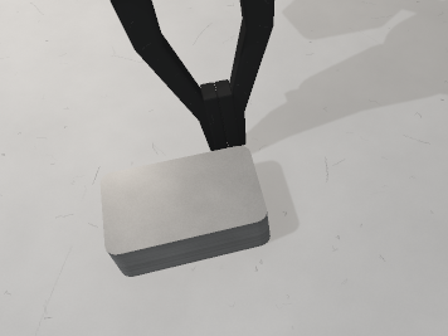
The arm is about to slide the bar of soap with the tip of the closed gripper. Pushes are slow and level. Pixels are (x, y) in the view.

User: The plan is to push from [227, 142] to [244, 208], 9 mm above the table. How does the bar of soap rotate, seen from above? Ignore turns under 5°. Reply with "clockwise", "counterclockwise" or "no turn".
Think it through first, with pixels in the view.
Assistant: In the view, it goes mostly down.
The center of mass is at [187, 209].
The push's line passes right of the center of mass.
Pushing down, right of the center of mass, turns it clockwise.
Answer: clockwise
